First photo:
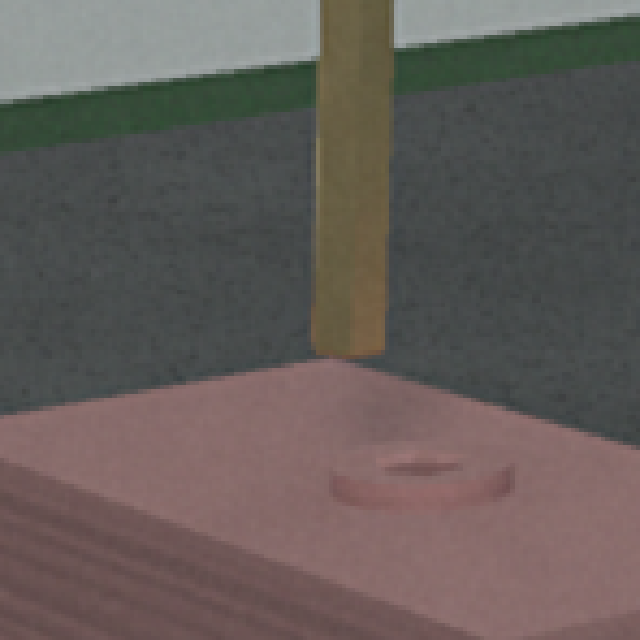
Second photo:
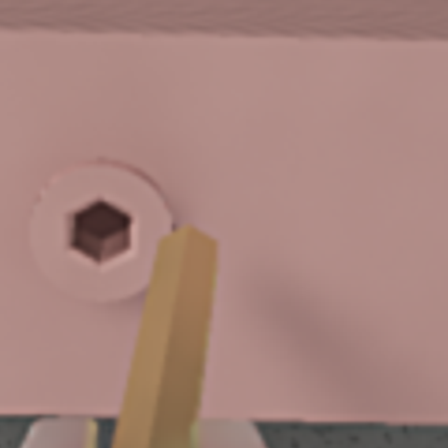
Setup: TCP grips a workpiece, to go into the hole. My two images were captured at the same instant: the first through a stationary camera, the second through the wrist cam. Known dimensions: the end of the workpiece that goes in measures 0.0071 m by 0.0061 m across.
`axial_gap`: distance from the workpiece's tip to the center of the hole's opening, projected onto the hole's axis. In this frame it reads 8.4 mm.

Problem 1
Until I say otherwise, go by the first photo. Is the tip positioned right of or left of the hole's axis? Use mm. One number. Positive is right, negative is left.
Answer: -6.2
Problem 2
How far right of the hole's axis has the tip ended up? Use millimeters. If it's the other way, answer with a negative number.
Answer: -6.2
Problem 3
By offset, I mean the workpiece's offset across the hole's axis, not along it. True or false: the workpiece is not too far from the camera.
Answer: False
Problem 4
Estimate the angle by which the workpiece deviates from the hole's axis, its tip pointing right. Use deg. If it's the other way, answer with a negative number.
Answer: -3
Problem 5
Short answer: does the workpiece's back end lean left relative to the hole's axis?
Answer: no
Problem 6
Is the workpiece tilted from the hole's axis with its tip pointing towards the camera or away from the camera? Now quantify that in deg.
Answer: away, 4 deg
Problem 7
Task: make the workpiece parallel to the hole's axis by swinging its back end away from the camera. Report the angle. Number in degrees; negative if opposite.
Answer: +4
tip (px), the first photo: [347, 348]
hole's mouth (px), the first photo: [421, 462]
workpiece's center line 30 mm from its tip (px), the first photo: [357, 10]
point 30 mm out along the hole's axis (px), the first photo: [415, 114]
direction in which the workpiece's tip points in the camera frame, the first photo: [-0.03, 1.00, 0.09]
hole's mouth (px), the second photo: [101, 234]
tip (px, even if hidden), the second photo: [188, 254]
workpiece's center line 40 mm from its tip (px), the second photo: [158, 428]
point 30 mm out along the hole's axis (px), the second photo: [92, 348]
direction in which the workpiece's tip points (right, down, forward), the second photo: [0.08, -0.21, 0.97]
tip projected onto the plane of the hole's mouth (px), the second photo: [187, 226]
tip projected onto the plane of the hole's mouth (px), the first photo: [349, 445]
